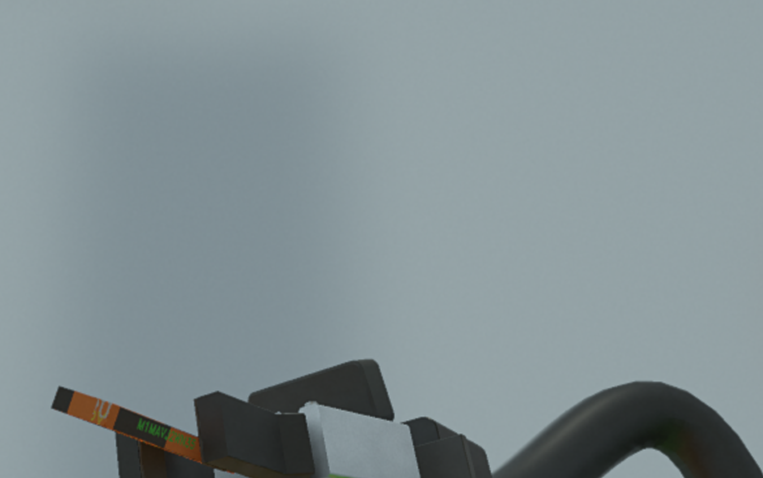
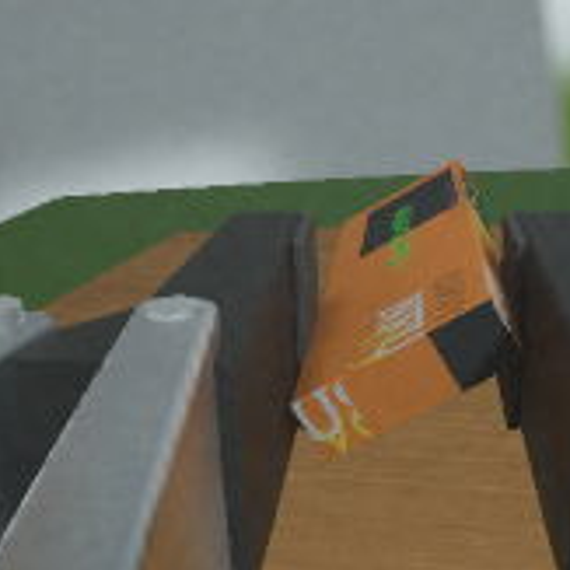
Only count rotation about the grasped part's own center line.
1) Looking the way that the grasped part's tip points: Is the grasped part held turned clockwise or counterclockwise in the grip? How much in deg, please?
Counterclockwise, 30.1 degrees

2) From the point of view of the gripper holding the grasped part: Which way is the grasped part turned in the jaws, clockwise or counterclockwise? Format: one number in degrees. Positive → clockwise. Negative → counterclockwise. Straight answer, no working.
-30.1

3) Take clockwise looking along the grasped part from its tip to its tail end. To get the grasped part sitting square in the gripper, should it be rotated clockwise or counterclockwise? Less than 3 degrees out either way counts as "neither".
Counterclockwise

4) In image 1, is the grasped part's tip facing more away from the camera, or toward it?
Toward

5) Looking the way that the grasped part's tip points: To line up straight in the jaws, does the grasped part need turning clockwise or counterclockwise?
Clockwise
